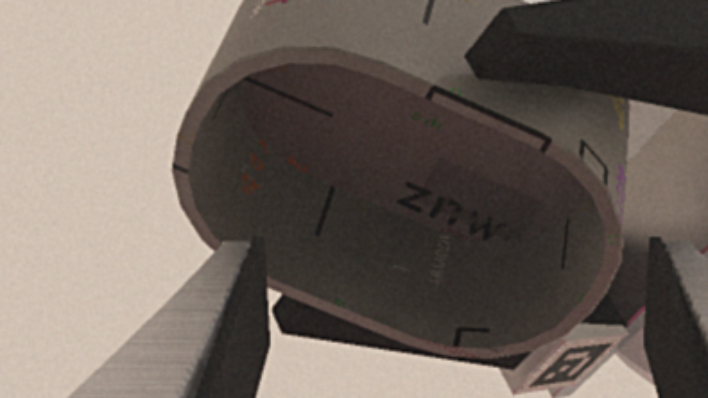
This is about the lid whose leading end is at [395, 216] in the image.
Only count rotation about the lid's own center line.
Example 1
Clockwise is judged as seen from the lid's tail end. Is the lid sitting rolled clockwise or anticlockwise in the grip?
clockwise

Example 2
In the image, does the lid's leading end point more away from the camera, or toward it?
toward
